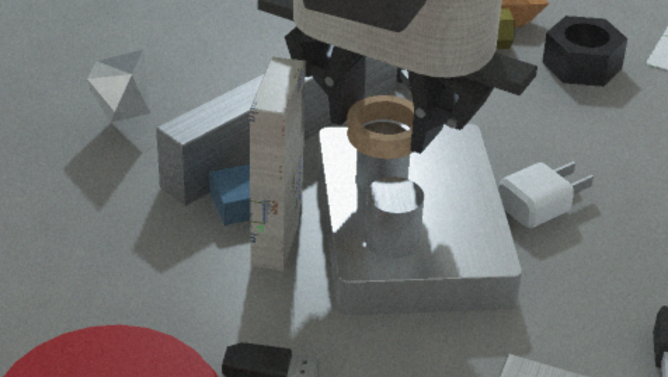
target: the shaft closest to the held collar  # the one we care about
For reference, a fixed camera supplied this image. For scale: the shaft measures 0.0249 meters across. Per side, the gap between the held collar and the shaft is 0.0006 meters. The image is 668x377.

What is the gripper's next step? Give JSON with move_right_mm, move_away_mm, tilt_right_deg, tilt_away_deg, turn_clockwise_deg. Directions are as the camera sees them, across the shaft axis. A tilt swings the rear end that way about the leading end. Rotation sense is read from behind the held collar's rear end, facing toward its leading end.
{"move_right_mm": -0.3, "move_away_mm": 0.1, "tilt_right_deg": 0, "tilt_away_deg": 0, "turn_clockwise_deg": 0}
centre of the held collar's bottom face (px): (385, 135)
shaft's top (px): (384, 137)
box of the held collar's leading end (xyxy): [346, 113, 423, 159]
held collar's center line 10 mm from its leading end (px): (386, 118)
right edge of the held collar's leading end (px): (423, 138)
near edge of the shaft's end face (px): (383, 153)
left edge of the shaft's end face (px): (357, 135)
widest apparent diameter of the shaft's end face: 54 px
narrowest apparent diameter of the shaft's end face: 32 px
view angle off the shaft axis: 54 deg
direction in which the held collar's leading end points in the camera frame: [-0.02, 0.80, 0.59]
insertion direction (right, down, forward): [-0.02, 0.80, 0.60]
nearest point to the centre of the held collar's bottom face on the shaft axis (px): (384, 135)
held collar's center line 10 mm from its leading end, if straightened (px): (386, 118)
